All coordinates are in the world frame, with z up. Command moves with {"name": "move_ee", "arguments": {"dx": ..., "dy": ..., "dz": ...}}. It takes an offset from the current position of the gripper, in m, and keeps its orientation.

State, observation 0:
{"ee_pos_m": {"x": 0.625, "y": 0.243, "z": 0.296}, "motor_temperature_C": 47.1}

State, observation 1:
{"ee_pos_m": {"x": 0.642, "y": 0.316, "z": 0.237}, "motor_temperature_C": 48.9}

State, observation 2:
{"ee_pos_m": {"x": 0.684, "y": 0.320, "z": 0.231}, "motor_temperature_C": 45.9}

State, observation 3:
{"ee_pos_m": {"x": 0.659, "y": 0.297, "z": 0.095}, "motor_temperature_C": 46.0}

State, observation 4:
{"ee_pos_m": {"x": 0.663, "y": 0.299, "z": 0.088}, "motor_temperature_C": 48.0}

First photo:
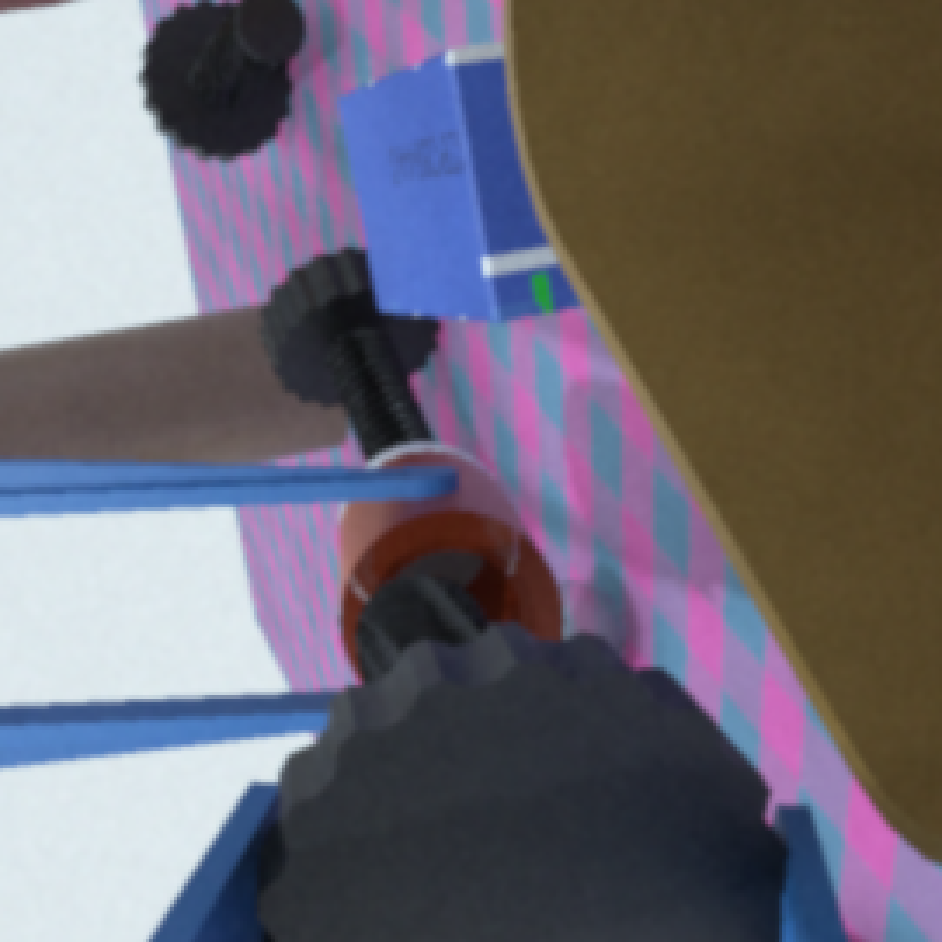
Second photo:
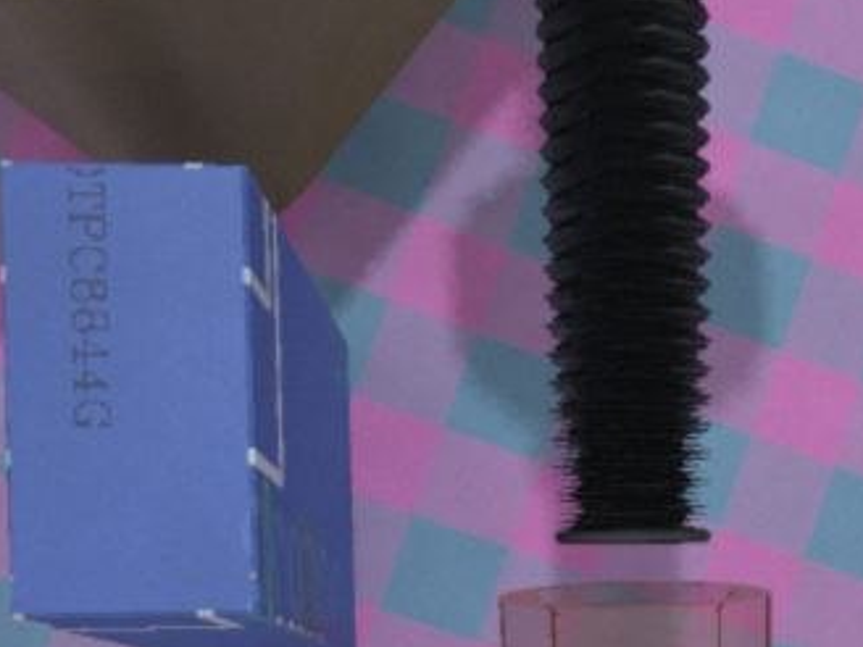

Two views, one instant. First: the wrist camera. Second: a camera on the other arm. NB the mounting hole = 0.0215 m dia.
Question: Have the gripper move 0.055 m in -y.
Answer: {"name": "move_ee", "arguments": {"dx": 0.000, "dy": -0.055, "dz": 0.000}}
